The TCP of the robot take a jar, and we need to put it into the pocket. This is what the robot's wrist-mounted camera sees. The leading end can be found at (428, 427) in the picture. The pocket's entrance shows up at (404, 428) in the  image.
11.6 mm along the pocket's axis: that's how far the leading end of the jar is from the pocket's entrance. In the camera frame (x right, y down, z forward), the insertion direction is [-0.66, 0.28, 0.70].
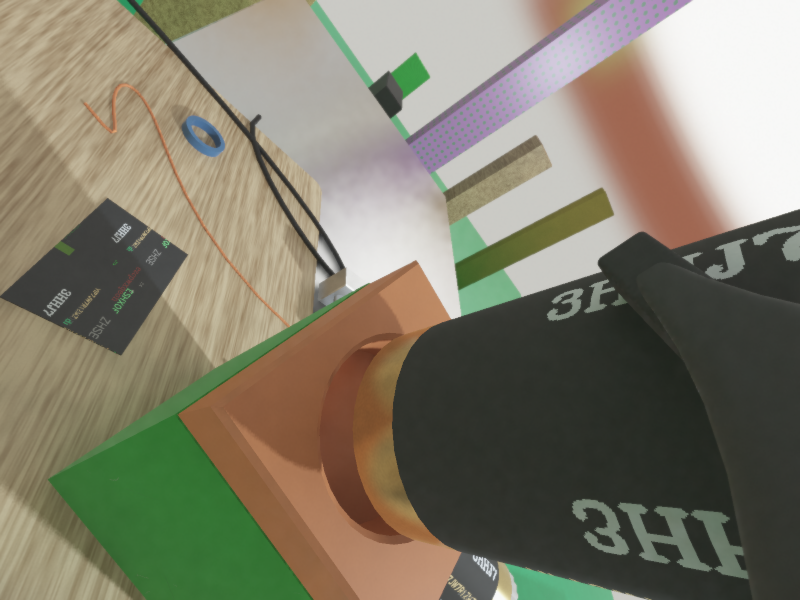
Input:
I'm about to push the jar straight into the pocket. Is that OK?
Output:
Yes. It's lined up and straight, so push it straight in.
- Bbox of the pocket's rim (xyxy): [323, 338, 464, 536]
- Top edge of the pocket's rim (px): (399, 338)
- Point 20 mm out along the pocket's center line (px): (448, 426)
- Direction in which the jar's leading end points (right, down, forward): [-0.66, 0.28, 0.70]
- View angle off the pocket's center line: 42 degrees
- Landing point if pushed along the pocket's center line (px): (404, 428)
